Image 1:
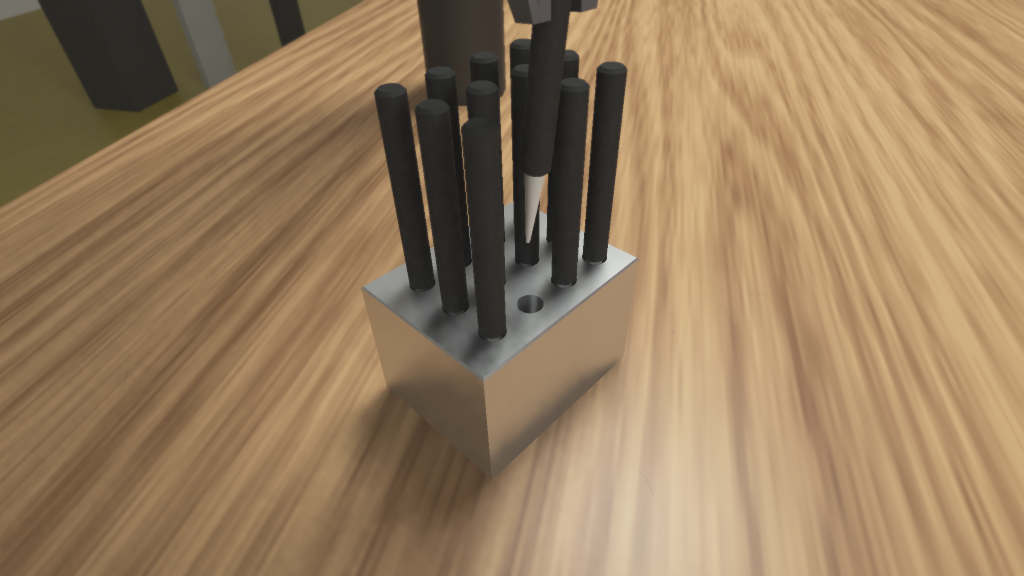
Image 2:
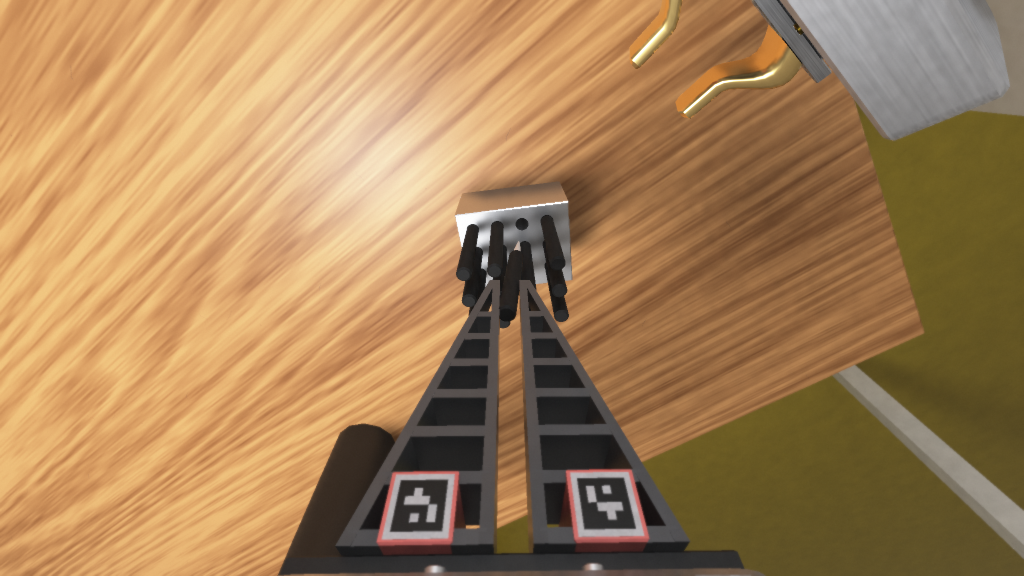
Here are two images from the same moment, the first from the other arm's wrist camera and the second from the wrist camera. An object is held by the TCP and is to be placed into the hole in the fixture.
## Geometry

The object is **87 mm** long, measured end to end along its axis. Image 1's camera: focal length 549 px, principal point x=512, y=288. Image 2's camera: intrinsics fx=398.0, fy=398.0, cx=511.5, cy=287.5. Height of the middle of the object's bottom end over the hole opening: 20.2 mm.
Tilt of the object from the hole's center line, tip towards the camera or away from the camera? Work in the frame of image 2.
away
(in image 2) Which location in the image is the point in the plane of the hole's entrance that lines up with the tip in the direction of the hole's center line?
x=517, y=230
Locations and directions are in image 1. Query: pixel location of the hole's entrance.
x=530, y=303
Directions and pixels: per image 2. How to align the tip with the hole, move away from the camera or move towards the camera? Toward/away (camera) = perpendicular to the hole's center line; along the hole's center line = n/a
towards
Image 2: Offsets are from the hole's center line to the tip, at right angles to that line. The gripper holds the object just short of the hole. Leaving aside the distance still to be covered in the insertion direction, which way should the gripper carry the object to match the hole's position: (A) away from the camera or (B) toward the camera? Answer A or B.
B
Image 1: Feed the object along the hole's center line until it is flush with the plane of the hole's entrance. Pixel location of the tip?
x=528, y=293
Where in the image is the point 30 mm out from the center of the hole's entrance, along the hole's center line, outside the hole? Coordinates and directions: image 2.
x=523, y=242
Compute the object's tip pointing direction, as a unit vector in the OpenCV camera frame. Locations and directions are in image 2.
[0.07, -0.46, 0.89]
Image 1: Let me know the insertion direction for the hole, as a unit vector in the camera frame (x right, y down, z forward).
[0.02, 0.76, 0.65]
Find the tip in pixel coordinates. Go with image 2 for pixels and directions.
x=518, y=241
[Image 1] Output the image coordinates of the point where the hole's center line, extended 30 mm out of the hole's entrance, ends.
x=529, y=222
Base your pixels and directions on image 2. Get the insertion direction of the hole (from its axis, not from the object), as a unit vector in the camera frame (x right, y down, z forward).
[-0.01, -0.49, 0.87]
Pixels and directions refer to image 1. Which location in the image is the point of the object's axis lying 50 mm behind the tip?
x=546, y=66
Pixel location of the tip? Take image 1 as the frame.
x=527, y=241
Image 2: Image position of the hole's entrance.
x=522, y=224
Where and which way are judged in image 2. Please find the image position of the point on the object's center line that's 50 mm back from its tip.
x=512, y=277
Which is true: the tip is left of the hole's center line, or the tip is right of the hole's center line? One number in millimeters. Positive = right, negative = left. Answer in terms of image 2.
-3.0
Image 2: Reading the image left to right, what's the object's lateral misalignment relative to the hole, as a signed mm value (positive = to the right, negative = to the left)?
-3.0 mm
